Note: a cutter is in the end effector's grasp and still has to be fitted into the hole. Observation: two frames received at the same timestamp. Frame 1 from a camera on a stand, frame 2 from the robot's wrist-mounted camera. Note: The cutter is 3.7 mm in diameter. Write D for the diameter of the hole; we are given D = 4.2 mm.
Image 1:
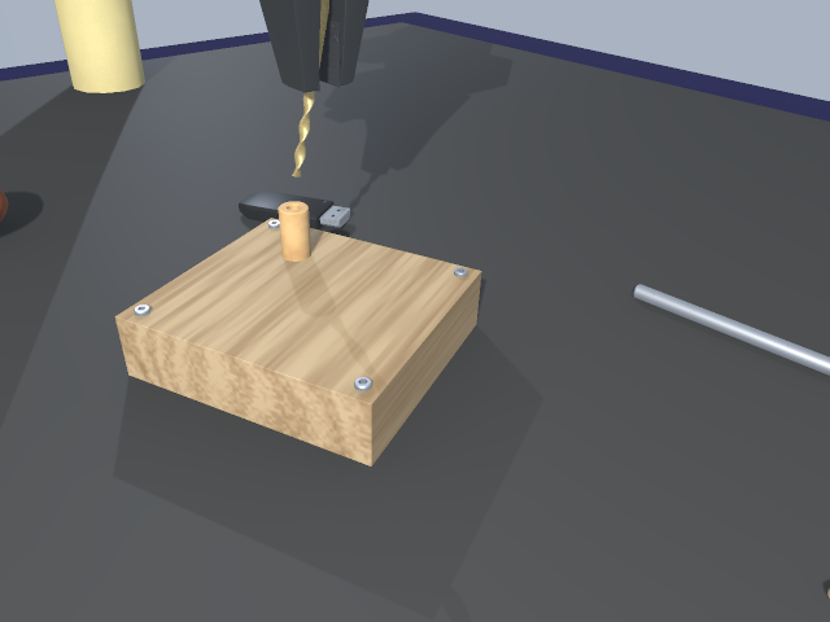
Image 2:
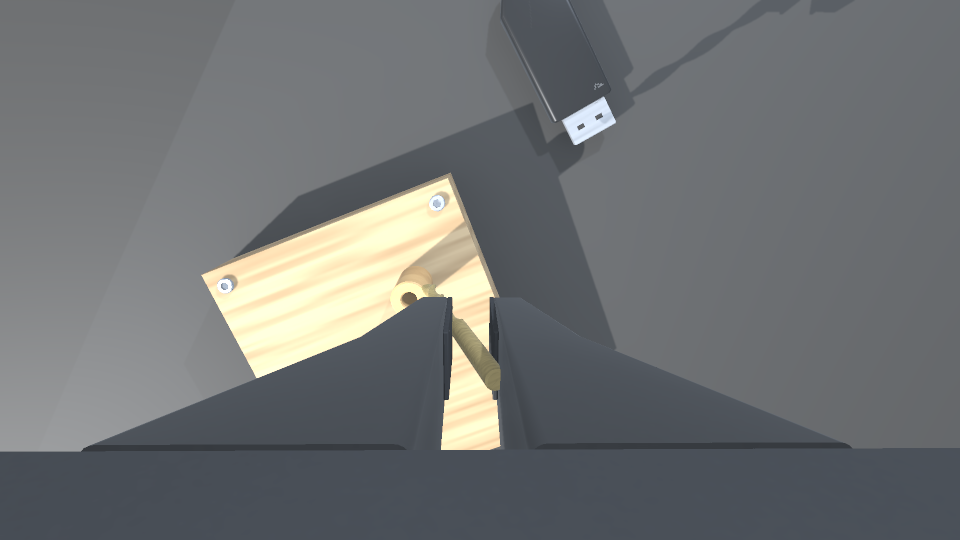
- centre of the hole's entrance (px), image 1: (293, 206)
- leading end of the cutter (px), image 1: (296, 176)
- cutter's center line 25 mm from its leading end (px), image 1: (308, 101)
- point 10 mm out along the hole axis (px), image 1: (291, 178)
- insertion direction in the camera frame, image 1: [-0.03, 0.84, 0.54]
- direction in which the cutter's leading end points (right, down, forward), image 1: [-0.22, 0.91, 0.36]
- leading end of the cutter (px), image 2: (428, 287)
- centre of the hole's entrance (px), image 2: (409, 300)
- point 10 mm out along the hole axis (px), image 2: (404, 311)
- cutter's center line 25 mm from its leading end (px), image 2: (451, 318)
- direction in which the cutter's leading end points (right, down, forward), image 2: [-0.27, -0.24, 0.93]
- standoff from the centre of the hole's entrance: 7.6 mm
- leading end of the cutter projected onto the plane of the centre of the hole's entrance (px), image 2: (430, 279)
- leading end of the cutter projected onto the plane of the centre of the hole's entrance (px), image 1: (297, 197)

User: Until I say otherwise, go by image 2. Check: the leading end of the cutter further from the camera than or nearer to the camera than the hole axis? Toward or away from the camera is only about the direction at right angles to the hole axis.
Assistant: nearer

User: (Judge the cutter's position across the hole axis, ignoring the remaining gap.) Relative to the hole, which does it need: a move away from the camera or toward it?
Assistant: away

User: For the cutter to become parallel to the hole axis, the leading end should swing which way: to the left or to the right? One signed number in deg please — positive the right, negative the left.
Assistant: 14

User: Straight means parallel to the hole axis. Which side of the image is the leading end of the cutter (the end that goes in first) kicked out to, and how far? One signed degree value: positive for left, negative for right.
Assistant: 14°

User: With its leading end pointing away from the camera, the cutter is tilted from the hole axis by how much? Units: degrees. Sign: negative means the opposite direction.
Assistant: 5

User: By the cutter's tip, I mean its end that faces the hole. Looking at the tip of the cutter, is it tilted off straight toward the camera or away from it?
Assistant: Away

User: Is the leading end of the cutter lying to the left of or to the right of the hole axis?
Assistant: right

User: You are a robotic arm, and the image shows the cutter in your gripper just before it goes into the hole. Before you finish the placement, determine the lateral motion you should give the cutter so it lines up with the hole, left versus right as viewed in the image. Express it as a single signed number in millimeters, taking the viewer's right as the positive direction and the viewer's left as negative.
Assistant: -3.7 mm
